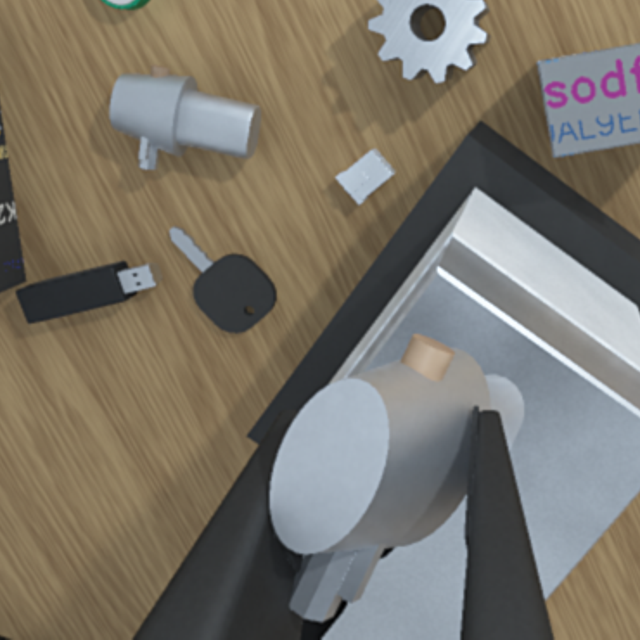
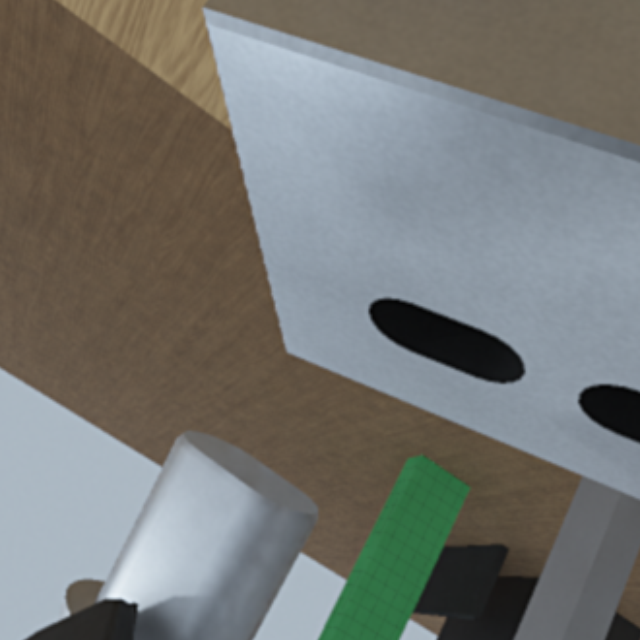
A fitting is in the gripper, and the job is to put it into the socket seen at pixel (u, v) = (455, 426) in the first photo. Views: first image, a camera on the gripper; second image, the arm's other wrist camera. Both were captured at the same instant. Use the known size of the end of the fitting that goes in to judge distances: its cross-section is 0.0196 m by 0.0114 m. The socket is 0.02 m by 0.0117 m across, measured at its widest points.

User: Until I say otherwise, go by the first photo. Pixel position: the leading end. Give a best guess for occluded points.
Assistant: [483, 431]
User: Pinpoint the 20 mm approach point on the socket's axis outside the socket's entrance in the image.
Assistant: [443, 479]
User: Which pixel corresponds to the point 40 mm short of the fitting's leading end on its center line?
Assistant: [360, 458]
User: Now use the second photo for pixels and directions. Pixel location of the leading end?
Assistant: [250, 470]
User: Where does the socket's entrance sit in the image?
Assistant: [444, 341]
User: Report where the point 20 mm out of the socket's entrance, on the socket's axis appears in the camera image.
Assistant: [371, 487]
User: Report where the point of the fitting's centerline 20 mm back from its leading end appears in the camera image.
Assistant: [173, 618]
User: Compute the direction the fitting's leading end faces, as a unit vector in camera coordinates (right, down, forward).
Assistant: [0.46, -0.87, -0.16]
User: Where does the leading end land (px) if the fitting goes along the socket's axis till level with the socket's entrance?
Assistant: [343, 304]
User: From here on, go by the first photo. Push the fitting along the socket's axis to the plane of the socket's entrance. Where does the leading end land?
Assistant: [492, 374]
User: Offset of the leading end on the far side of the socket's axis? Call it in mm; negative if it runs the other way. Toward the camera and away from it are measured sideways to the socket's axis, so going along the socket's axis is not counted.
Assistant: -12.3
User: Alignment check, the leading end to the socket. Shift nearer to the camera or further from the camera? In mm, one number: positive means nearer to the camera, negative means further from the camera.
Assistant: -12.3
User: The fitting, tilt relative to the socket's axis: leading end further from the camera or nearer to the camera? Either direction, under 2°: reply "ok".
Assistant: Further
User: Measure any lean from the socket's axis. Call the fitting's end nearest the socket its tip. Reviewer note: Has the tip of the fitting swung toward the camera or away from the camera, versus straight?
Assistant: The tip has swung 18.5° away from the camera.
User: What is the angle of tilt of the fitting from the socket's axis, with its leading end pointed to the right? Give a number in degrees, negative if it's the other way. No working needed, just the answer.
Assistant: 21.3
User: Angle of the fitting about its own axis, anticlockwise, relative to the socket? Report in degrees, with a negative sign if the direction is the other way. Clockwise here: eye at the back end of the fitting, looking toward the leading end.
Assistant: 13.9
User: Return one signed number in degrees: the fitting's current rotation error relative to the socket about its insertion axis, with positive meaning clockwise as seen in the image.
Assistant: -13.9
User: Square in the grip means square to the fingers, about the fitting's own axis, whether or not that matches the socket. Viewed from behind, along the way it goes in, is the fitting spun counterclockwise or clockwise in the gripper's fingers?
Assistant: clockwise
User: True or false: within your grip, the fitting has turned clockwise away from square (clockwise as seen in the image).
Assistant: True
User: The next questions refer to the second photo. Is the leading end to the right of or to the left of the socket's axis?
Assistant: Left
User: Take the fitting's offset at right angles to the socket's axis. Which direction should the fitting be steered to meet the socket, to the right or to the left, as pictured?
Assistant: It should be steered to the right.
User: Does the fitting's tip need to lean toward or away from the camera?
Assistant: It needs to lean away from the camera.
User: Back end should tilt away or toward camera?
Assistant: toward
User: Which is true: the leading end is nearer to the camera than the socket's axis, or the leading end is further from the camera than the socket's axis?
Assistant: Further
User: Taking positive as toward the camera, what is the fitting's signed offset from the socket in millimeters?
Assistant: -3.8 mm
